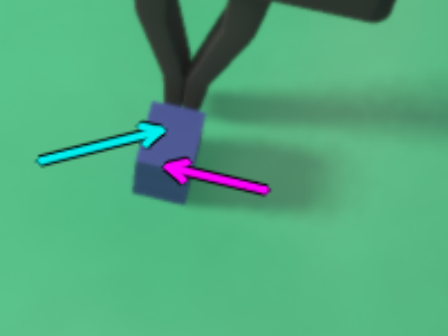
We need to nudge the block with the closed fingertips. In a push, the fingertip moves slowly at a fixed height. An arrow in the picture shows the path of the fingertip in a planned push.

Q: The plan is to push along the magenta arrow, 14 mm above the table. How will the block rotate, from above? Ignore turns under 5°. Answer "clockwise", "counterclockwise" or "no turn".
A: clockwise
